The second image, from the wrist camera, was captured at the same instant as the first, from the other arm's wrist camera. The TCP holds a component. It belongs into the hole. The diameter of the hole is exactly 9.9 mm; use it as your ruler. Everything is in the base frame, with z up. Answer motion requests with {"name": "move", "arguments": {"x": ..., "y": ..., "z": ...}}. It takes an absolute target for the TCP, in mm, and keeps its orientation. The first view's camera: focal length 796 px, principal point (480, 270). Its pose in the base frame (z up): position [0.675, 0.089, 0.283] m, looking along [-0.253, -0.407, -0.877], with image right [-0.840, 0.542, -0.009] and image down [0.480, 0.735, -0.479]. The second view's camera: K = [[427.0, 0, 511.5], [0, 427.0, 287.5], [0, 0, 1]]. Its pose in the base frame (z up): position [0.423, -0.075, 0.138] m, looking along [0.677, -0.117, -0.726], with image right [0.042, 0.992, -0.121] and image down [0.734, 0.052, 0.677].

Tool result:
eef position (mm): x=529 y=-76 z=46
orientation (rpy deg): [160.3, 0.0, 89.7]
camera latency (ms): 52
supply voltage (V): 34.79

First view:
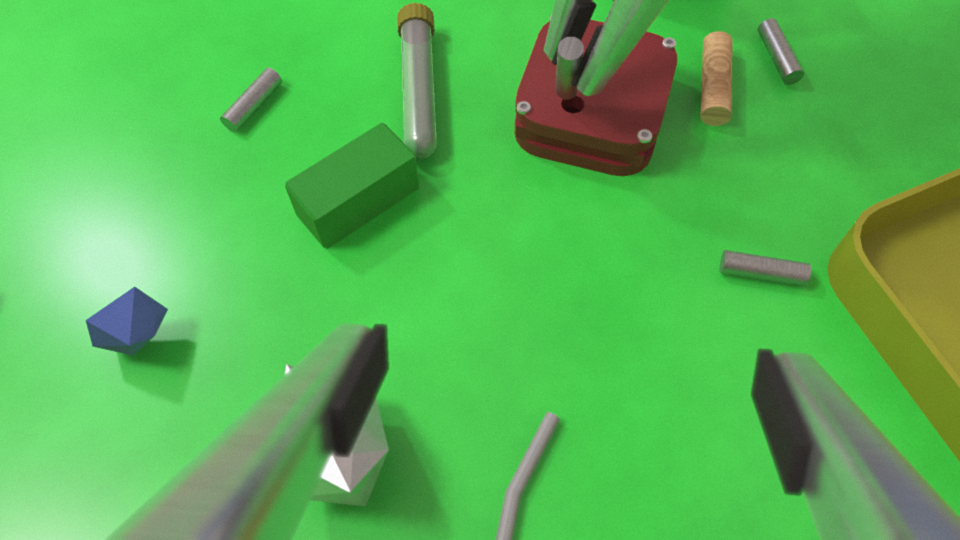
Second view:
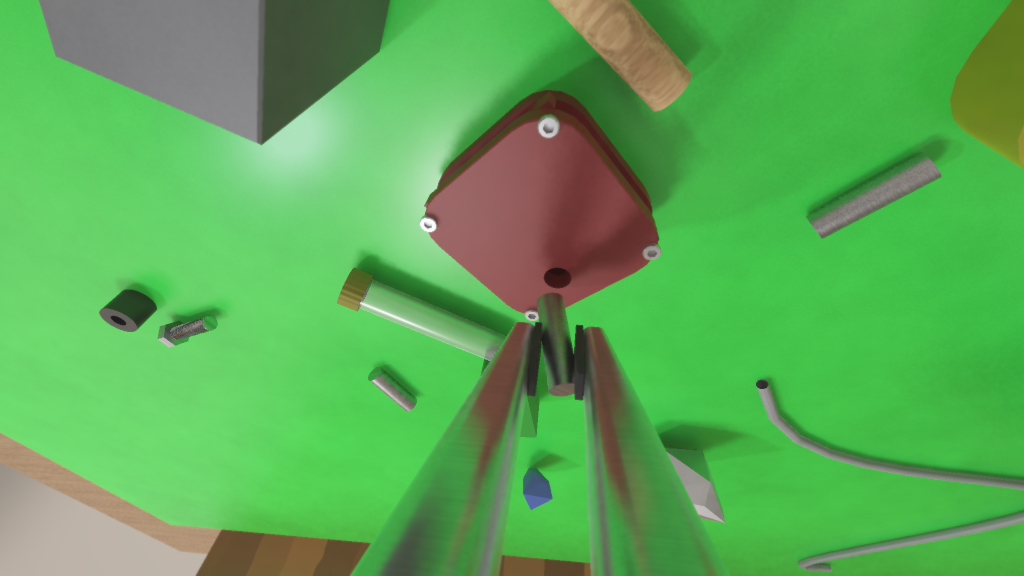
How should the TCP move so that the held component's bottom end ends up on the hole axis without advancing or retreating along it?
{"name": "move", "arguments": {"x": 526, "y": -74, "z": 46}}
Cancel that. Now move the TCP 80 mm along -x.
{"name": "move", "arguments": {"x": 449, "y": -76, "z": 46}}
